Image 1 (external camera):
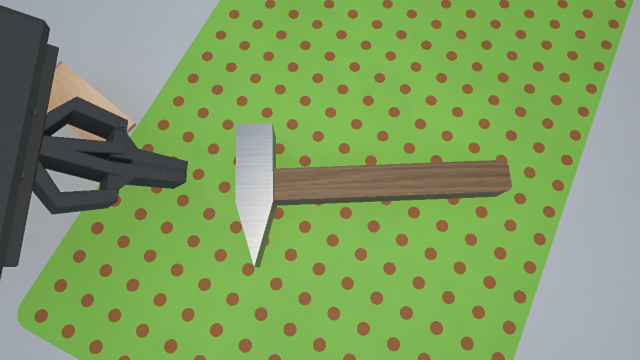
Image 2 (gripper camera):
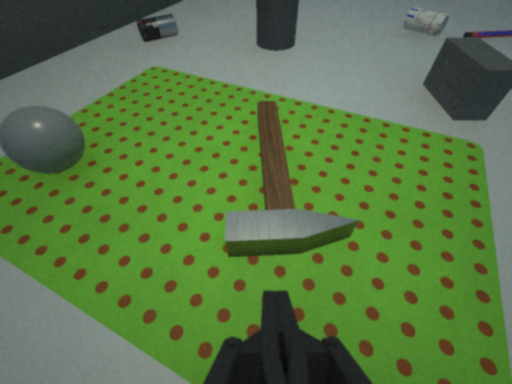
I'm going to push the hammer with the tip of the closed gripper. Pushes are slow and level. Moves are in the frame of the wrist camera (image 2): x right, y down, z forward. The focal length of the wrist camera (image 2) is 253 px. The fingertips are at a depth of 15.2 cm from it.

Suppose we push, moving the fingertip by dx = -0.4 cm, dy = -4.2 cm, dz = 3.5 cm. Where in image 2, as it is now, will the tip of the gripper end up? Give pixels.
(266, 229)

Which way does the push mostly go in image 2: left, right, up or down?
up

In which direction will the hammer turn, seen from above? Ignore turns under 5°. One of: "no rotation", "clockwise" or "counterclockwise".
clockwise
